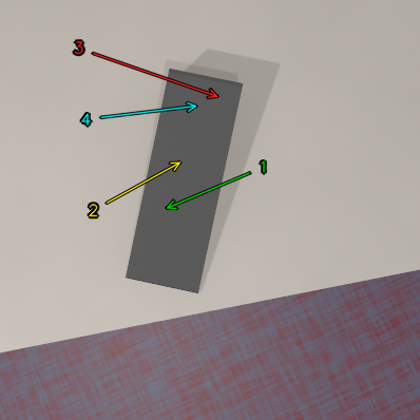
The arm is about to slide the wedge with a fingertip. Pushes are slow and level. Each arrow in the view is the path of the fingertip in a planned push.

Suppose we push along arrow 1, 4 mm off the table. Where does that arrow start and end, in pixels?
From (249, 173) to (167, 207)

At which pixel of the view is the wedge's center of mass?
(188, 156)

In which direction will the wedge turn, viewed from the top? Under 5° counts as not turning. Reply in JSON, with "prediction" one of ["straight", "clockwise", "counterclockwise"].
{"prediction": "clockwise"}
